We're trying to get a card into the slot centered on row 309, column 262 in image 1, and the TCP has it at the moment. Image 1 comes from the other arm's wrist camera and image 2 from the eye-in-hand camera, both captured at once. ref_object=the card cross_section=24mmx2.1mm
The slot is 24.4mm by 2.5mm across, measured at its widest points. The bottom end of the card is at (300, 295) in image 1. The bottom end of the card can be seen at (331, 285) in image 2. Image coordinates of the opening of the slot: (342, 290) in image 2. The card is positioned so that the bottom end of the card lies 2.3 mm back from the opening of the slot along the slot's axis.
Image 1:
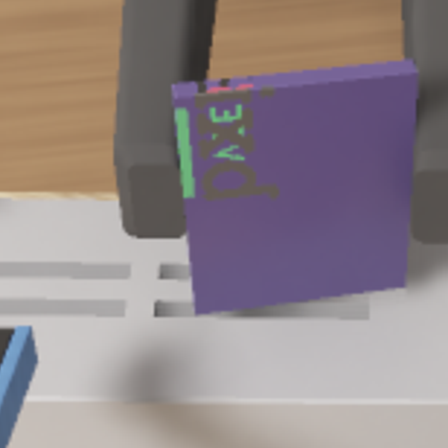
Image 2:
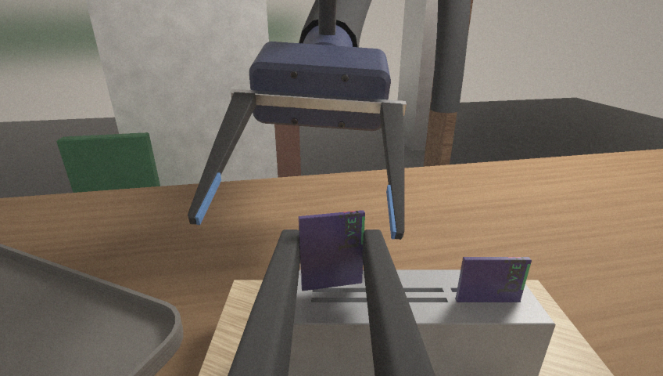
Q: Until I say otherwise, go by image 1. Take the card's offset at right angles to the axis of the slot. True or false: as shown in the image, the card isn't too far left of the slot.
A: True
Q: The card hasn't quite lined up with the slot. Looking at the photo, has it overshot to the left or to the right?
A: It has overshot to the right.
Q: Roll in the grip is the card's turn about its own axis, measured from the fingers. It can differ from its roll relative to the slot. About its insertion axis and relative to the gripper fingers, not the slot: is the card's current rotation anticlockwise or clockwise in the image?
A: anticlockwise
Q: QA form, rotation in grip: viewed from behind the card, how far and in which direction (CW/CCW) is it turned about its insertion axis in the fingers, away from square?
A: 11° CCW
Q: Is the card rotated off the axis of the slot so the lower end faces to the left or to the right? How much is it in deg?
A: 0°
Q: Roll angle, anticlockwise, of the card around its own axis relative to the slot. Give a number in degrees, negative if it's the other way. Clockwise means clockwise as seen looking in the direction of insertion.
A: +11
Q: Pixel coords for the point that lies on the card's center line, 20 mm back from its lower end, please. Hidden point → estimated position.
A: (297, 166)
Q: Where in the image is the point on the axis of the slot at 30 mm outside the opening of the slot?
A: (253, 110)
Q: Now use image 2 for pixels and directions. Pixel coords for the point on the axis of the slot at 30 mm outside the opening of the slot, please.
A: (343, 224)
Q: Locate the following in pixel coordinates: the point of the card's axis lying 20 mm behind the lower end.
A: (332, 242)
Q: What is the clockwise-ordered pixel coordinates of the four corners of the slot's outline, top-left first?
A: (312, 287), (373, 287), (373, 292), (311, 292)
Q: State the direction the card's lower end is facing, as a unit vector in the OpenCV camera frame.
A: [0.00, 0.91, 0.42]
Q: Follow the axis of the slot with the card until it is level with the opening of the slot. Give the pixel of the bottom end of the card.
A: (331, 290)
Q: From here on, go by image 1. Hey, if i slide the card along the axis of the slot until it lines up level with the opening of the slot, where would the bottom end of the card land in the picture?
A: (300, 309)
